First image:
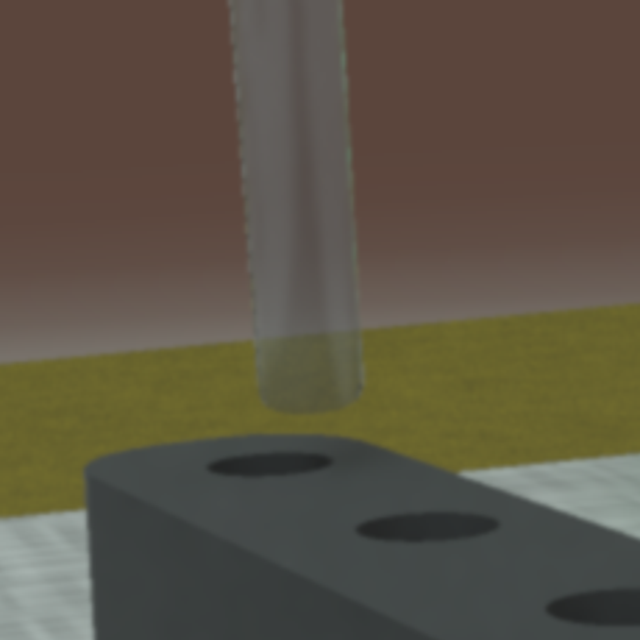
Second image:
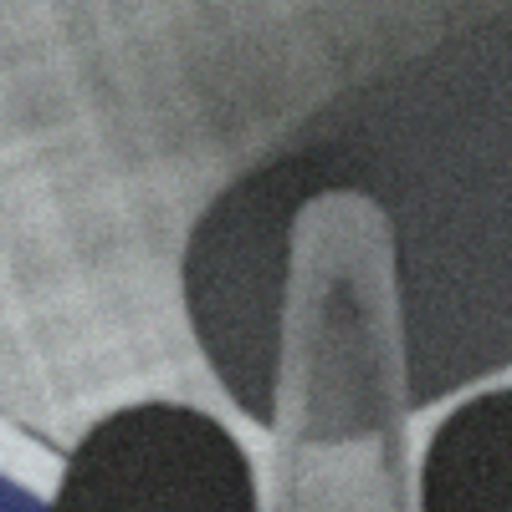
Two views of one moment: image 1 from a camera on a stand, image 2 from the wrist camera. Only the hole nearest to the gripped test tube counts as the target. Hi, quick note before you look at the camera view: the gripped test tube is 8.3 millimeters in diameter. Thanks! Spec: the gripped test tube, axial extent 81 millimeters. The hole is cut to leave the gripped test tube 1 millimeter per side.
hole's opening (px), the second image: (341, 265)
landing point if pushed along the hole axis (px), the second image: (353, 223)
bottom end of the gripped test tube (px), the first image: (311, 398)
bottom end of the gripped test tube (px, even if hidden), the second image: (342, 238)
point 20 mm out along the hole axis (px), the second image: (296, 328)
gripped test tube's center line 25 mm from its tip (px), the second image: (342, 322)
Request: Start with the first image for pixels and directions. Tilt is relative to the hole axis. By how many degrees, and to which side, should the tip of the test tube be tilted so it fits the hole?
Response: 2° to the left
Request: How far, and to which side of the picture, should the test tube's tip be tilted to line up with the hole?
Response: 2° to the left
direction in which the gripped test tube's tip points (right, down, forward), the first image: [0.12, 0.90, 0.43]
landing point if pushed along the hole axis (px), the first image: (314, 465)
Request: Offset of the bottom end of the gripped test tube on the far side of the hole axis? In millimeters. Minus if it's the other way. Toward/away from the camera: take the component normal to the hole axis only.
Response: -1.4
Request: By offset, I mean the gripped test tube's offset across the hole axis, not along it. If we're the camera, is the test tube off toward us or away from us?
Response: toward us
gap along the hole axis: 5.4 mm
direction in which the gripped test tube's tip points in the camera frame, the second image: [0.01, 0.00, 1.00]
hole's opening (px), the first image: (270, 464)
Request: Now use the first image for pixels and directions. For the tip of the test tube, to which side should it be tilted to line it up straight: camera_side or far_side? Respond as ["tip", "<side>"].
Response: ["tip", "camera_side"]
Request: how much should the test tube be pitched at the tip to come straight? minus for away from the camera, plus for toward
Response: +10°
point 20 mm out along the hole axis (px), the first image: (260, 214)
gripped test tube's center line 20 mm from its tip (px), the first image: (295, 151)
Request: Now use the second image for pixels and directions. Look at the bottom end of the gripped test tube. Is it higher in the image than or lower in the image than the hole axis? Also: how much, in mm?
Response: higher, 3.6 mm
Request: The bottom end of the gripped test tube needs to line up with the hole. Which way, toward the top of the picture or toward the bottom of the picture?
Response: down
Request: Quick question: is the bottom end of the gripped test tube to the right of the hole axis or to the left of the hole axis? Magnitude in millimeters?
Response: right, 1.0 mm
